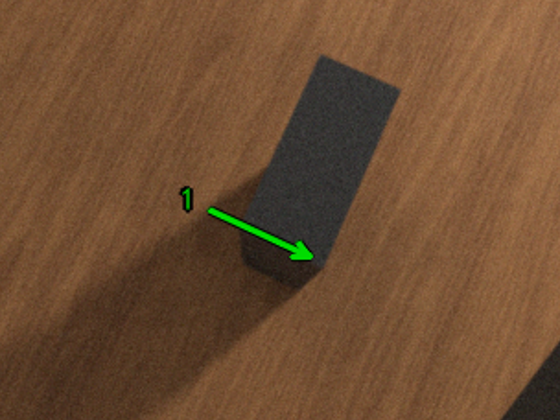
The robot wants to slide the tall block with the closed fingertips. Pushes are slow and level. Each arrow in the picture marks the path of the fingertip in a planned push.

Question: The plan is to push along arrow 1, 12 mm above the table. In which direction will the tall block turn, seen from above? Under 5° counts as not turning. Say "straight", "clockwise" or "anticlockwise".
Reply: anticlockwise
